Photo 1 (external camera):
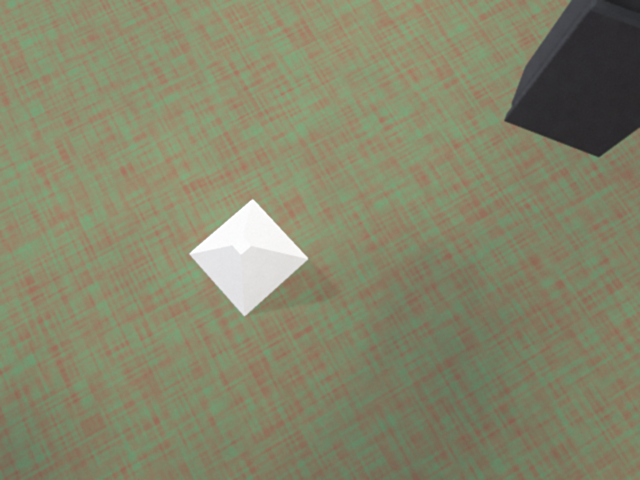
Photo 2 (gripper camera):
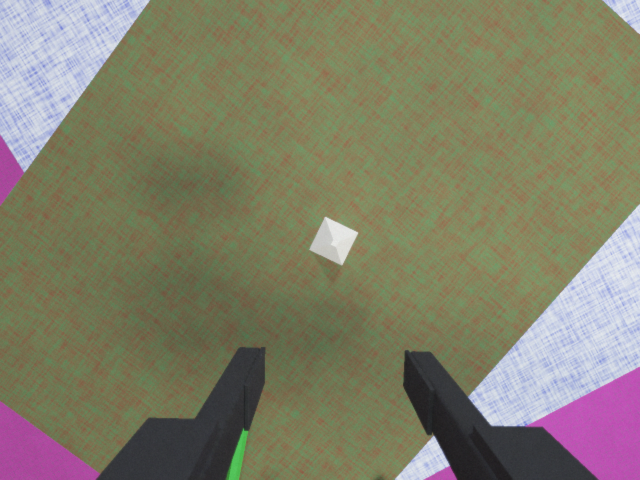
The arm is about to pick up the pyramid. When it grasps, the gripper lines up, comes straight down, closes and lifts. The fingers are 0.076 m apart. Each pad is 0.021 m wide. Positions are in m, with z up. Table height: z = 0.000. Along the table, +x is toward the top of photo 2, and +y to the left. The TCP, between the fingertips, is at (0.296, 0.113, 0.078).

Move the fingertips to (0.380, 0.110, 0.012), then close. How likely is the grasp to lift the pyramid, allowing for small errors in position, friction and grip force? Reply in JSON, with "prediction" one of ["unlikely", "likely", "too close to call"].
{"prediction": "unlikely"}
